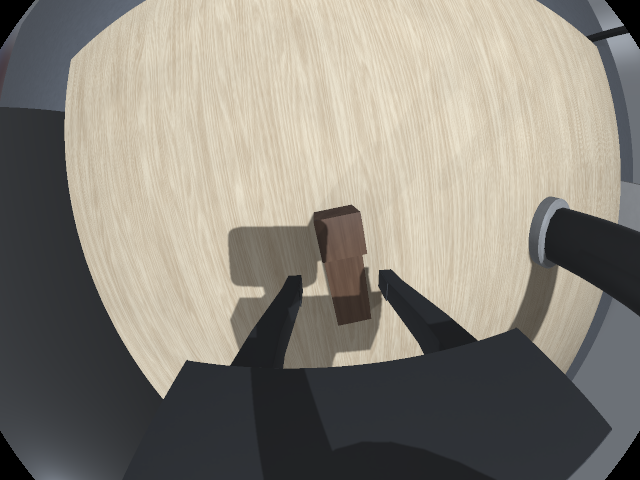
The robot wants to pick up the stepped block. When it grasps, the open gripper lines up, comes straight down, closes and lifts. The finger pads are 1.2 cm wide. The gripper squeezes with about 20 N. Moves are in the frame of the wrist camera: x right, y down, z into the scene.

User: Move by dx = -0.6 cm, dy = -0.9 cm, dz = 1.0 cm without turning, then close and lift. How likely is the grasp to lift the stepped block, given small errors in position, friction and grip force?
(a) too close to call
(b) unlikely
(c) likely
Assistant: b

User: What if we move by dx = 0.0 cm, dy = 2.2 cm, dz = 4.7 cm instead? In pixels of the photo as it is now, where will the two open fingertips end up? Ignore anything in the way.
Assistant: (306, 298) and (364, 294)

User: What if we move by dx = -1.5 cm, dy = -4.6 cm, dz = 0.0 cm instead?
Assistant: (280, 214) and (357, 210)

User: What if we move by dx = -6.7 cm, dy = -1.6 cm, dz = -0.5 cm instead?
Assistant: (207, 258) and (279, 255)

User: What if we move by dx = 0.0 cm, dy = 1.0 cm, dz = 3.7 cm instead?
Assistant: (305, 286) and (367, 282)
